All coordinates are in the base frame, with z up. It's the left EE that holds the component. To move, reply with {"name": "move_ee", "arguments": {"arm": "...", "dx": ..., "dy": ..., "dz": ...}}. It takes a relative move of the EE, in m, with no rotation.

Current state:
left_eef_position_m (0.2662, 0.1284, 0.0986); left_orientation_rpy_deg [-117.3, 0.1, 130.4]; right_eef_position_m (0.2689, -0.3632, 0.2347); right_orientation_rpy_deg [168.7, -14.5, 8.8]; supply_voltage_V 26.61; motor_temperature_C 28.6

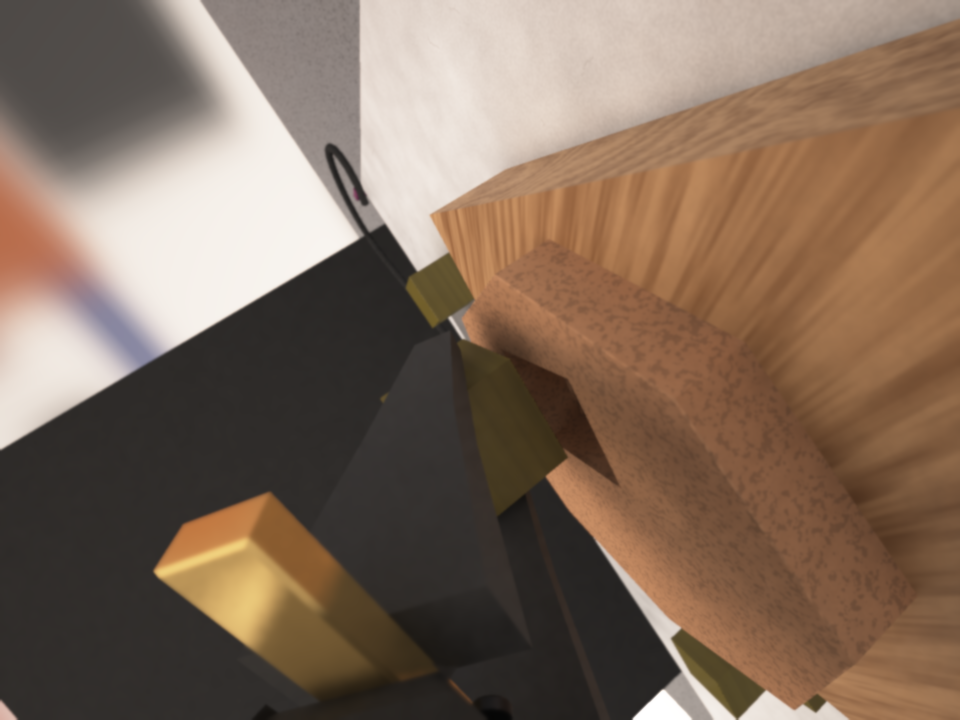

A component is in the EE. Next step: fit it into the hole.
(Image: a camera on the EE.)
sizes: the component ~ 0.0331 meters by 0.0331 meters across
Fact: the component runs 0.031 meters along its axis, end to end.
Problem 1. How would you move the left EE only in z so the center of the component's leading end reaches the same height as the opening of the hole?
{"name": "move_ee", "arguments": {"arm": "left", "dx": 0.0000, "dy": 0.0000, "dz": -0.0055}}
